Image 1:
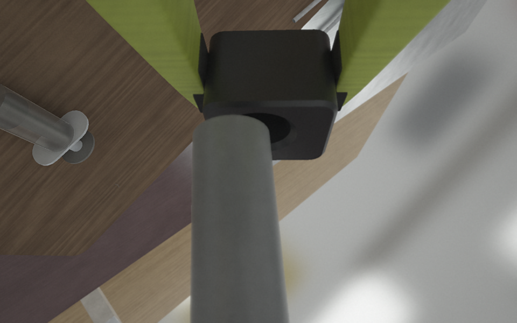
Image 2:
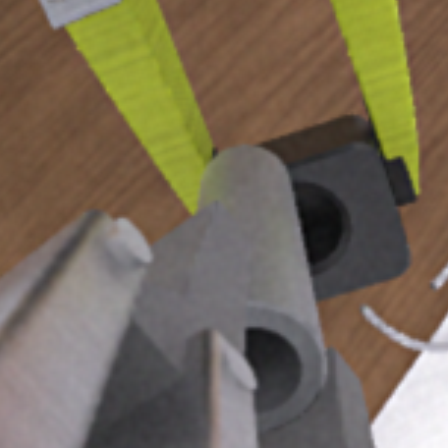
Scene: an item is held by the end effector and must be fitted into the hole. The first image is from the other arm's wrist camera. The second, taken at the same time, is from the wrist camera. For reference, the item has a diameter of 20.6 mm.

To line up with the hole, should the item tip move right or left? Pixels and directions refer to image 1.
Right

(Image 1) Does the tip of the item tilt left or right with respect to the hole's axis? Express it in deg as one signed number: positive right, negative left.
-5

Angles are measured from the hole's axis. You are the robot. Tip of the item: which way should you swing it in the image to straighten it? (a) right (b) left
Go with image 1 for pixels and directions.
a

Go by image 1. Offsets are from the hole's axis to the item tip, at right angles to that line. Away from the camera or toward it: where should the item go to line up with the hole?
Away from it
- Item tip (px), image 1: (231, 136)
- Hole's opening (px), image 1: (258, 134)
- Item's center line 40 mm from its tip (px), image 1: (238, 296)
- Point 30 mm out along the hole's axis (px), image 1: (257, 222)
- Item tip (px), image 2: (245, 188)
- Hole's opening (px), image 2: (300, 230)
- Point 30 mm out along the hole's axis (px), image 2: (298, 282)
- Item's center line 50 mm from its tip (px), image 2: (248, 274)
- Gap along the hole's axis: 11.3 mm
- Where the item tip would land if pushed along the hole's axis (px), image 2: (249, 173)
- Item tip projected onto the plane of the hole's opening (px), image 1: (233, 102)

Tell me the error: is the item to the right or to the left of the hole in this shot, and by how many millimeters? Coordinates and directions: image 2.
To the left, 13.9 millimeters
